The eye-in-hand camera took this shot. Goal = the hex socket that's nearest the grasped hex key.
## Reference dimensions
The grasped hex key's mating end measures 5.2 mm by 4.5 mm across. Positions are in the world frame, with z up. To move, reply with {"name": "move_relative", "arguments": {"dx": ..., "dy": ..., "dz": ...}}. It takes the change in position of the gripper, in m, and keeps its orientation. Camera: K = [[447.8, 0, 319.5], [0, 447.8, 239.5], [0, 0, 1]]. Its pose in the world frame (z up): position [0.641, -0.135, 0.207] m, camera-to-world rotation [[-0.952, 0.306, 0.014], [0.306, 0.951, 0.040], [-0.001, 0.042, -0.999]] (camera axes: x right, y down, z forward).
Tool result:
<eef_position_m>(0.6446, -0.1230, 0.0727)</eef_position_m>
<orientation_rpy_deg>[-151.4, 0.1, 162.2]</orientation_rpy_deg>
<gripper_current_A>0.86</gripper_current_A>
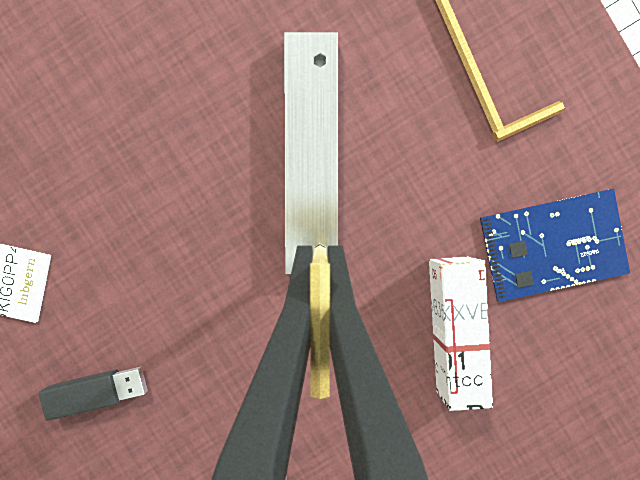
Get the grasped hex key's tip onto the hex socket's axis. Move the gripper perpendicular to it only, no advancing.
{"name": "move_relative", "arguments": {"dx": 0.0000, "dy": 0.0000, "dz": 0.0000}}
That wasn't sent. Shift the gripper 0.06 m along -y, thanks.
{"name": "move_relative", "arguments": {"dx": 0.0000, "dy": -0.0600, "dz": 0.0000}}
